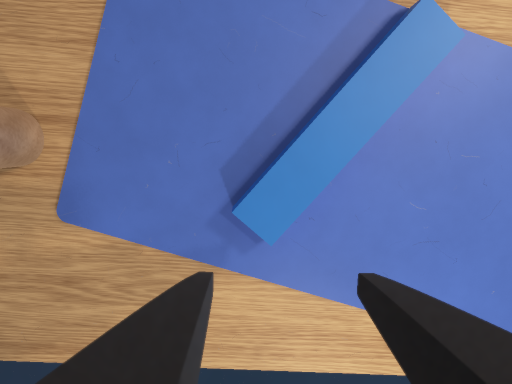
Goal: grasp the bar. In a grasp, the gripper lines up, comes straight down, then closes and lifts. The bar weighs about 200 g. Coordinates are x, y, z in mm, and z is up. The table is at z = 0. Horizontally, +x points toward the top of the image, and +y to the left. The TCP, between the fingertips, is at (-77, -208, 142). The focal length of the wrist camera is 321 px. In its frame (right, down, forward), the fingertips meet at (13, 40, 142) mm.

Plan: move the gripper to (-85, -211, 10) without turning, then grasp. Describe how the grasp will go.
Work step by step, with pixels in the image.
Open fingertips: (231, 225) and (307, 225)
Their height above the table: 10 mm
Way in: clear.
The fingers overlap it by 14 mm from their tips.
They meet a corner or a slope.
That's too steep for friction to hold.
Answer: It slips out as the fingers close.

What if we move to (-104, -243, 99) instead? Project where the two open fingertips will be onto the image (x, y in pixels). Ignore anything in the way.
(282, 293) and (389, 293)

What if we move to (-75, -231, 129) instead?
(263, 266) and (394, 267)
